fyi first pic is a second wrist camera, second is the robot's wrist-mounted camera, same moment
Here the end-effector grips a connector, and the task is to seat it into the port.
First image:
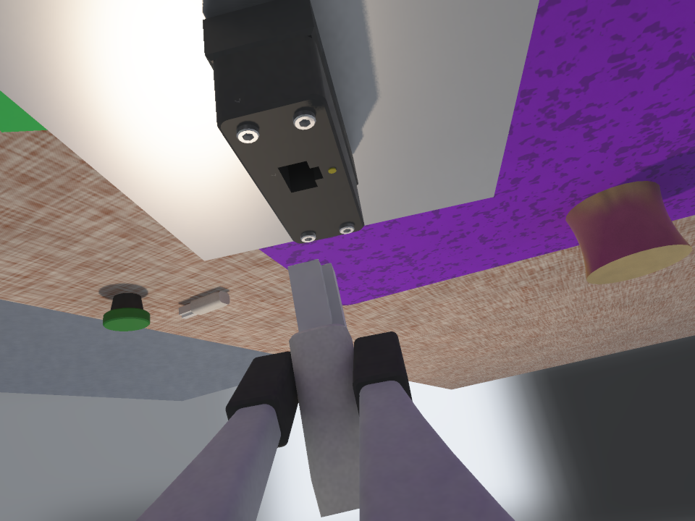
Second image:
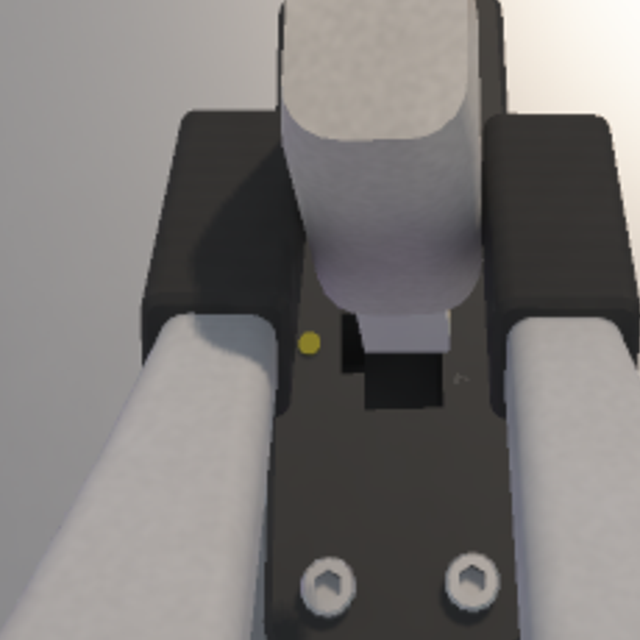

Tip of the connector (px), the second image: (408, 278)
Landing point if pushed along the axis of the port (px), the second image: (404, 387)
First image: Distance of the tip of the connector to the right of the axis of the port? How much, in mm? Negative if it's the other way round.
-0.8
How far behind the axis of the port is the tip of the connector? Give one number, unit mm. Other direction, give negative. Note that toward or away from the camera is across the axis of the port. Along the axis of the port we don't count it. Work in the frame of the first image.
-4.1
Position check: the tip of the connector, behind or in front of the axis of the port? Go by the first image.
In front
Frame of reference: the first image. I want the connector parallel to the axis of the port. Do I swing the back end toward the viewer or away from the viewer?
Away
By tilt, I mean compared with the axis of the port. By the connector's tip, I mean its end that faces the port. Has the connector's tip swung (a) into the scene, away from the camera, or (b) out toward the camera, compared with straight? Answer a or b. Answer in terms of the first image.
a
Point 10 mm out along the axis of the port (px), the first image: (303, 212)
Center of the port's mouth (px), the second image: (402, 341)
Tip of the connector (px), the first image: (308, 273)
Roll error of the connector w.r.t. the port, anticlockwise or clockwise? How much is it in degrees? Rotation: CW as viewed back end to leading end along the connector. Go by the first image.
Clockwise, 2°
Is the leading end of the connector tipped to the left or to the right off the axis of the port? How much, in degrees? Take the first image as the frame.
Left, 3°
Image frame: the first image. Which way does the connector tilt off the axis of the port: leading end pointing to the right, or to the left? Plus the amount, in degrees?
Left, 3°
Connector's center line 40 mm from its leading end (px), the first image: (345, 466)
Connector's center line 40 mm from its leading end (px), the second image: (382, 78)
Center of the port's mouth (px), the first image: (298, 177)
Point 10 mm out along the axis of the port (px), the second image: (404, 303)
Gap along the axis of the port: 27.4 mm
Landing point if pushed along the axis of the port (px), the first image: (294, 168)
